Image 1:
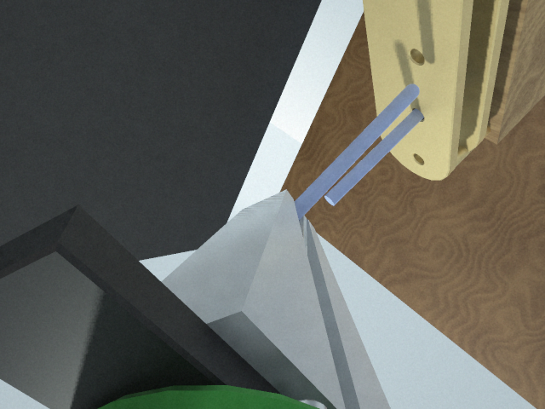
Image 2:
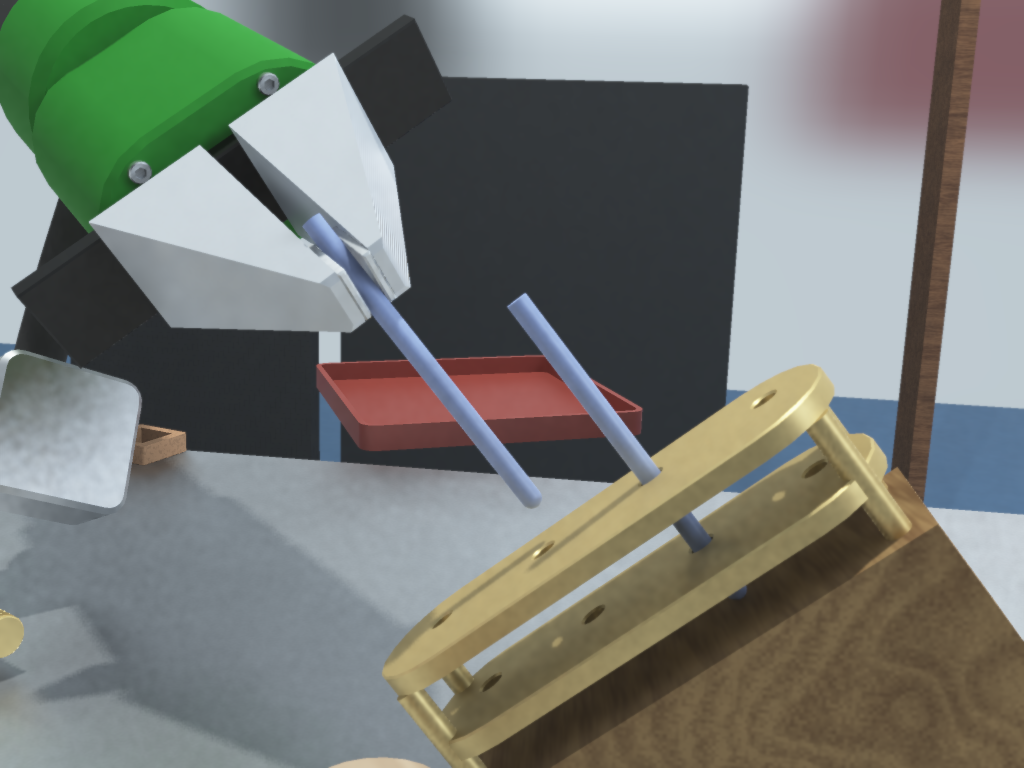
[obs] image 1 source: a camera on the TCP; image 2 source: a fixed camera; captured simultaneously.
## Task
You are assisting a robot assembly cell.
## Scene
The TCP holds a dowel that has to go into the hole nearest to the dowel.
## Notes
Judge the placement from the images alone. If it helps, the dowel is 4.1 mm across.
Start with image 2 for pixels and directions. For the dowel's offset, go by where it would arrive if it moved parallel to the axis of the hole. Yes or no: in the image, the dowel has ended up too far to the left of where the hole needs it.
No
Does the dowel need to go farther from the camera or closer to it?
Closer to the camera, by 4 mm.
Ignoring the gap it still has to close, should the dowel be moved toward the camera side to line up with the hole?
Yes
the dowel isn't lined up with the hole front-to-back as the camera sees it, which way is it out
back, away from the camera
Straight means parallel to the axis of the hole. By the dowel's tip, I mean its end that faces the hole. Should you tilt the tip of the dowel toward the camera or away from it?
away
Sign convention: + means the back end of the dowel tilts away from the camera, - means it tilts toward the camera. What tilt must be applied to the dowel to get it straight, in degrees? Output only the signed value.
-4
